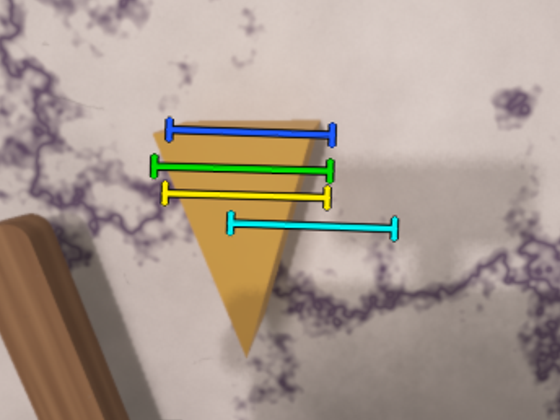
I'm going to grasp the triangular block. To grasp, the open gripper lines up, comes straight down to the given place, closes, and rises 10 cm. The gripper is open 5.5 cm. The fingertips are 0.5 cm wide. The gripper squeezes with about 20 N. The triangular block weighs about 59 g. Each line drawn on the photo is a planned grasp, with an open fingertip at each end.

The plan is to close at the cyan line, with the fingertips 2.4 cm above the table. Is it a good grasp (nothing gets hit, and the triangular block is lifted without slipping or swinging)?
No.
